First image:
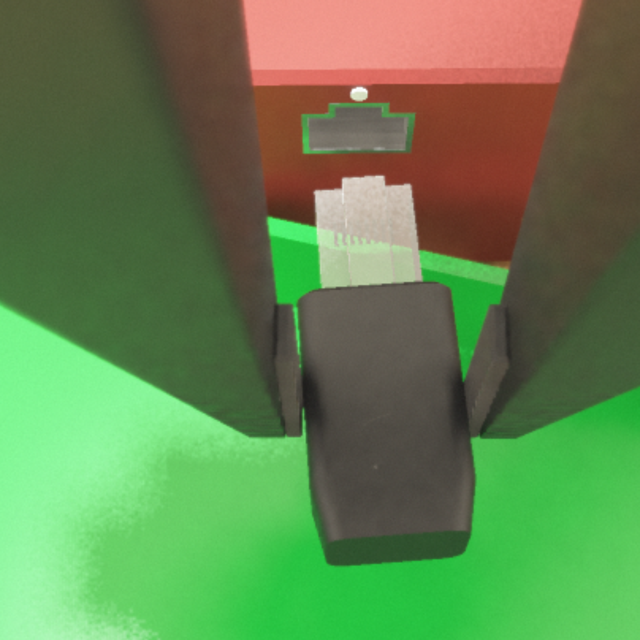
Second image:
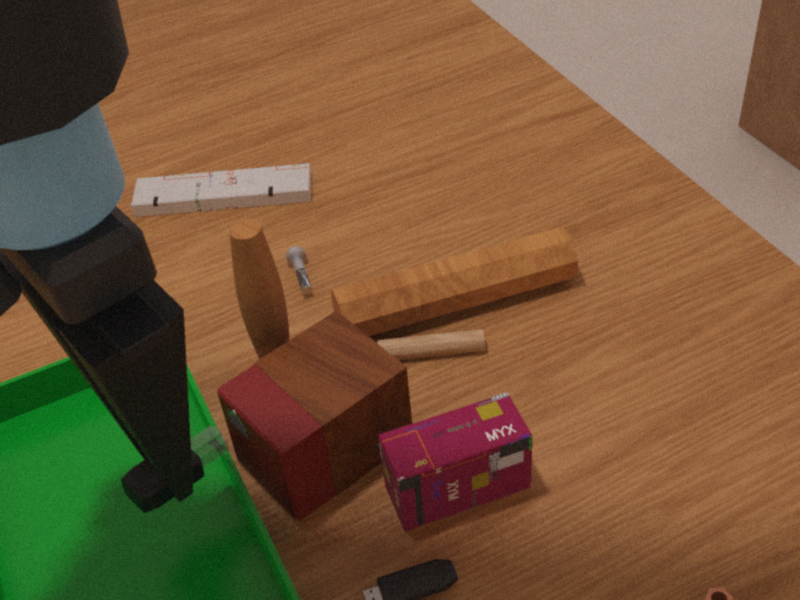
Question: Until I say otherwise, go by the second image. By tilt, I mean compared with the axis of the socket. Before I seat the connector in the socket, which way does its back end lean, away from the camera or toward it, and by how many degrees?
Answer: Toward the camera, by 6 degrees.

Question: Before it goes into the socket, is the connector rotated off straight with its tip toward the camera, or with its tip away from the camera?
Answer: It's rotated with its tip away from the camera.
